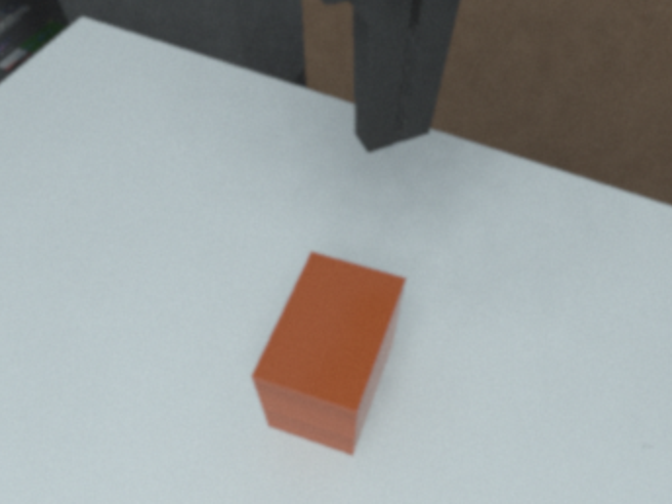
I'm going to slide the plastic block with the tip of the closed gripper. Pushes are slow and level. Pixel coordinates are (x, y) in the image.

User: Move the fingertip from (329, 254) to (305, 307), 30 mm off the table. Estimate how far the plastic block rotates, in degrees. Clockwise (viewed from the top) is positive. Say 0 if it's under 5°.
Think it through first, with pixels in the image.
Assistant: In the image, it goes mostly down.
The center of mass is at (332, 357). Projected to the push's height, it's at (332, 351).
The push's line passes left of the center of mass.
Pushing down, left of the center of mass, turns it counterclockwise.
Answer: -22
